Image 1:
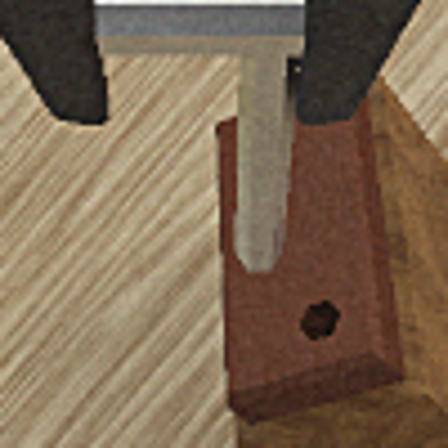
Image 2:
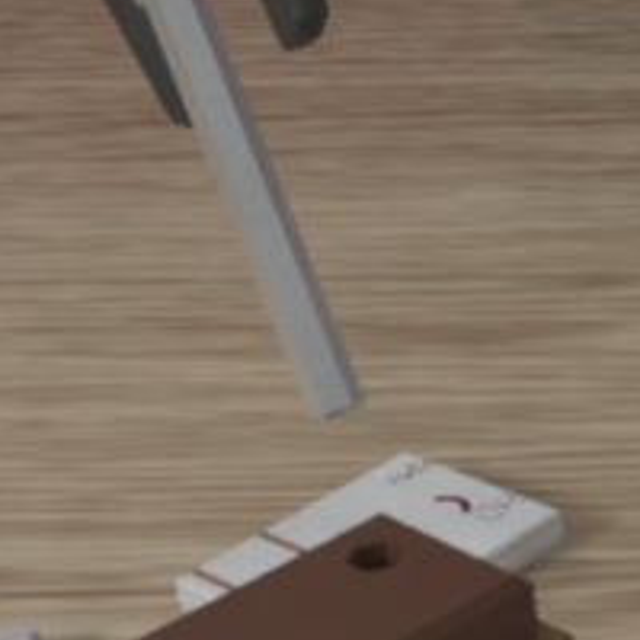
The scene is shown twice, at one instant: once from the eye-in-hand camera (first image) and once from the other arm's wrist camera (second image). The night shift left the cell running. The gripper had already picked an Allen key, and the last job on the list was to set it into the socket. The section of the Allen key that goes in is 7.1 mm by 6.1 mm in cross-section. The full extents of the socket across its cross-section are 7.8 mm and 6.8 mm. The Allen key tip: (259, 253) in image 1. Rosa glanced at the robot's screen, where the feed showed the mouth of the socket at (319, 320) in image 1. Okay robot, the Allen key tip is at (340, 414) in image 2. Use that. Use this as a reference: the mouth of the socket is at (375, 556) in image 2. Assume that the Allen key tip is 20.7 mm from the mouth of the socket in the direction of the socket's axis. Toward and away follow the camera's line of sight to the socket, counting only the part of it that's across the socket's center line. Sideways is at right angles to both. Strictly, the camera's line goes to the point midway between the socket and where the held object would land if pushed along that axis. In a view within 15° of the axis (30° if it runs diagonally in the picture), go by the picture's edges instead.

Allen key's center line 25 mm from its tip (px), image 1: (263, 166)
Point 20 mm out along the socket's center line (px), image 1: (258, 265)
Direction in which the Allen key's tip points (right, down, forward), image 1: [0.00, 0.50, 0.86]
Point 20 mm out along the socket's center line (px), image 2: (353, 416)
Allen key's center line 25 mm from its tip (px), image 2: (262, 218)
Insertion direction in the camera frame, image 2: [0.05, 0.81, 0.59]
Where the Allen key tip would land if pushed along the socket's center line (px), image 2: (363, 560)
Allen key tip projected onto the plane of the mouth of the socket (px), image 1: (321, 311)

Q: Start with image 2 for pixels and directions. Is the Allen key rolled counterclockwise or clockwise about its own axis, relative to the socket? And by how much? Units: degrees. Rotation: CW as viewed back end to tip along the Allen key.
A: 3 deg clockwise

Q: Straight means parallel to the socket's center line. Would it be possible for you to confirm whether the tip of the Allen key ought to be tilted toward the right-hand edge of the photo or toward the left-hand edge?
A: It ought to be tilted toward the left-hand edge.

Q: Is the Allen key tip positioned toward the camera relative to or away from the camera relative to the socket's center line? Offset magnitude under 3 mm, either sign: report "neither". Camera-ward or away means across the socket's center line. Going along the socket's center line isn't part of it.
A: neither

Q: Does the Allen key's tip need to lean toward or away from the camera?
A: It needs to lean away from the camera.
